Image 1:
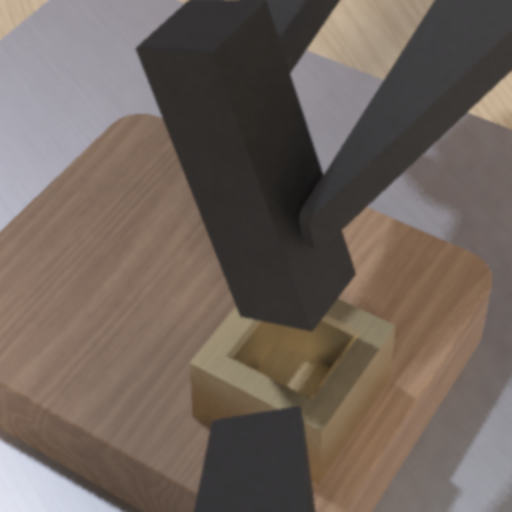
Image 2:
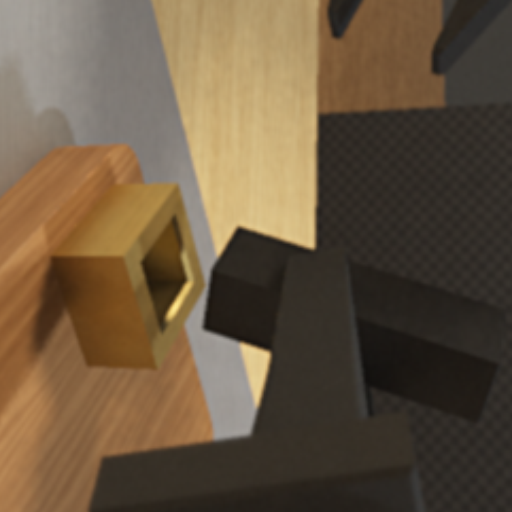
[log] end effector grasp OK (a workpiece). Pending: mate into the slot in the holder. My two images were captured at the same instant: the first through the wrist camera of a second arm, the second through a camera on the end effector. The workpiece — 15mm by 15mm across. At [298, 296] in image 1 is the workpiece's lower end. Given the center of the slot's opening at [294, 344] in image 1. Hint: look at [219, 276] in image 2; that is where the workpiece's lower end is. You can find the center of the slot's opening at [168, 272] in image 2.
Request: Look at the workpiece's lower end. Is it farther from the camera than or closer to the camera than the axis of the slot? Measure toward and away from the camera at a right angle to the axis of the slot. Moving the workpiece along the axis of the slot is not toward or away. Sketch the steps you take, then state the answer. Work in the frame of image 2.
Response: Image 2: tip at [219, 276], slot at [168, 272]
Image 1: tip at [298, 296], slot at [294, 344]
Let g be the gap along the axis, d the offset away from image 2's camera, and s the offset downward in image 2
s ≈ 0.6 mm
In image 2 it looks 10.0 mm out along the axis: 0.89 g + 0.45 d = 10.0
In image 1 it looks 0.5 mm across the axis (right is positive): -0.91 d - 0.42 s = 0.5
Solving: g = 11.7 mm, d = -0.8 mm
=> Closer
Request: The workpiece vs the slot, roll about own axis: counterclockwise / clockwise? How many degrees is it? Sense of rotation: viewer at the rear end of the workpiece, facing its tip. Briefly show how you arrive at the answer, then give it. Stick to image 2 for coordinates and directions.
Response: Across its tip, its midline runs from [215, 305] to [224, 246]
Matched to the slot, that would run from [215, 305] to [224, 246]
So it's rolled about 0°
=> 0°
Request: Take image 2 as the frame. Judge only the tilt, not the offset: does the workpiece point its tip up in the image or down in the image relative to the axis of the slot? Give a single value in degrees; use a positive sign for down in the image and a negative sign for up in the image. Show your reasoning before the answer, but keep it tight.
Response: Tip at [219, 276]
50 mm back along its center line: [469, 357]
If it were straight, that would be at [476, 278]
The difference has a component of 81.9 px down in the image
At about 5.7 px/mm, that's 81.9 / 5.7 = 14.4 mm
Its rear end leans asin(14.4 / 50) = 17° that way, so its tip points up in the image
=> -17
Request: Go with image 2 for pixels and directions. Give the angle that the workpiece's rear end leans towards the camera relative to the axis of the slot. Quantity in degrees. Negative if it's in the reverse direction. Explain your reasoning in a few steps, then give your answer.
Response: If it were straight, the workpiece would be seen about 66° from end-on
It's seen about 79° from end-on
Its rear end leans 79 - 66 = 13° farther from the camera, so its tip points closer to the camera
=> -13
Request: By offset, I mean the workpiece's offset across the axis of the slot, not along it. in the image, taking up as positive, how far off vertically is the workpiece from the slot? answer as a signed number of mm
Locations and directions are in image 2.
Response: -0.6 mm
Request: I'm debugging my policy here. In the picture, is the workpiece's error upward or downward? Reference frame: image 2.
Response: Downward
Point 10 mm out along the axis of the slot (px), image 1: [295, 307]
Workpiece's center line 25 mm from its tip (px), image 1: [256, 179]
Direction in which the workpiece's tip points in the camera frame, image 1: [0.30, 0.82, 0.48]
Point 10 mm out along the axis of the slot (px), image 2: [213, 272]
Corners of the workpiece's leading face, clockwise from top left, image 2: [237, 224], [227, 282], [201, 329], [210, 269]
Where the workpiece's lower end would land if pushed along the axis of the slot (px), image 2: [166, 275]
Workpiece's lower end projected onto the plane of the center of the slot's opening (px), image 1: [297, 339]
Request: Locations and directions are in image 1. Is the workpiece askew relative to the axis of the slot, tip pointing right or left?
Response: Right
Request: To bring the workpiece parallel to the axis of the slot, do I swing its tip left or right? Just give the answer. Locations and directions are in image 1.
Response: Left
